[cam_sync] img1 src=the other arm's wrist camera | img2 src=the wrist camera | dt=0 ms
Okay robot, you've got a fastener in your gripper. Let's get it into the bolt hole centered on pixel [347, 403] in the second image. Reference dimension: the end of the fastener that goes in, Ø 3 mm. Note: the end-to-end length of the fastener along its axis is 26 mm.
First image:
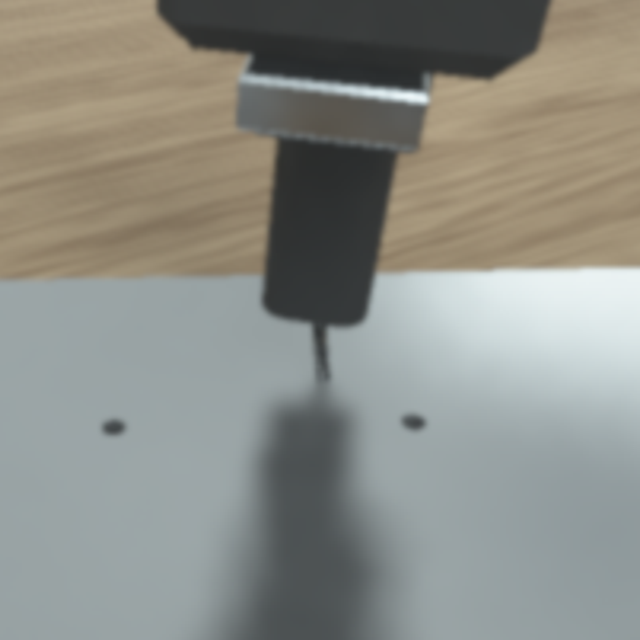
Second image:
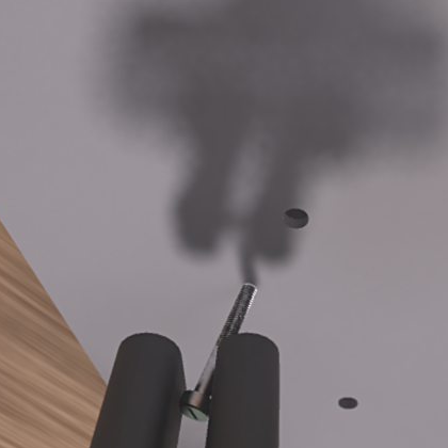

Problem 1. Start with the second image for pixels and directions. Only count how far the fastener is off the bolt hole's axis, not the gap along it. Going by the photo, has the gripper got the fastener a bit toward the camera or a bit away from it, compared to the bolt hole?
A bit toward the camera, 33.7 mm.

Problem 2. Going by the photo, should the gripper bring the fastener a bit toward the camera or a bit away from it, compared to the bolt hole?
A bit away from the camera, 33.7 mm.

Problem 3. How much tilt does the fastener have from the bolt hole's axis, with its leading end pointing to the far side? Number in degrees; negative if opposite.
-11

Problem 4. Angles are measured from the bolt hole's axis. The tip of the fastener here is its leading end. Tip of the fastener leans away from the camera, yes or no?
No

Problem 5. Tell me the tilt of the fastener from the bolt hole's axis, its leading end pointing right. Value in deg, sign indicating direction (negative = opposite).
14

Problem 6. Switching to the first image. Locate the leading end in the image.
[323, 381]

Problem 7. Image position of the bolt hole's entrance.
[113, 427]

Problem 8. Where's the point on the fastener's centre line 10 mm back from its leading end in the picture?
[319, 329]

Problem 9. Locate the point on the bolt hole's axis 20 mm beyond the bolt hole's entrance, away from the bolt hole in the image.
[106, 330]

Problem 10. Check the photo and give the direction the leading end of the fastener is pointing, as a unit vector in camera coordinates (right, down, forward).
[0.13, 0.92, 0.37]

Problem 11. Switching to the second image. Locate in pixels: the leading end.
[250, 287]

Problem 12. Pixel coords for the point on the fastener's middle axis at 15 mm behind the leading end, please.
[218, 357]

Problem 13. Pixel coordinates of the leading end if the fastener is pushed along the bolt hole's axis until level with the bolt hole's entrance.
[250, 285]

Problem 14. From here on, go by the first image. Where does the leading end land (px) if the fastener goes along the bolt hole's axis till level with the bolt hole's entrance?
[323, 383]

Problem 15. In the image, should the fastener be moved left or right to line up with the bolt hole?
Left

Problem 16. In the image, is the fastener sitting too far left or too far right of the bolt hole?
Right
